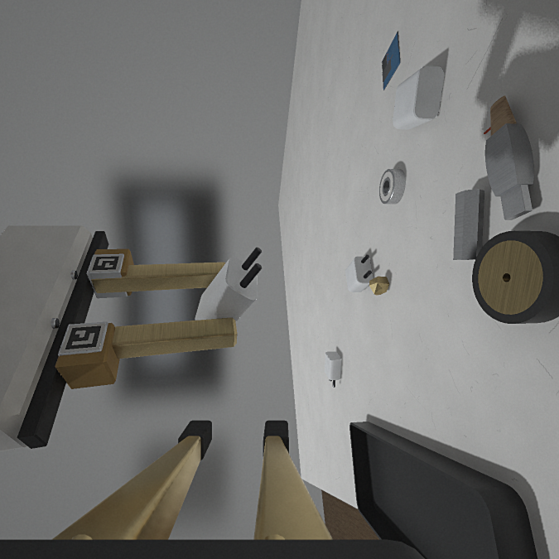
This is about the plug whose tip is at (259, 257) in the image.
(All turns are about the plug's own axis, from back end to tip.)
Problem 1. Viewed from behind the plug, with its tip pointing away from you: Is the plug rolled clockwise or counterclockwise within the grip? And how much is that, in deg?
14 degrees counterclockwise
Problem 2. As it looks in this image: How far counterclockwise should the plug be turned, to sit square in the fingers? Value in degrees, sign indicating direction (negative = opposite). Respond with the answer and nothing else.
14
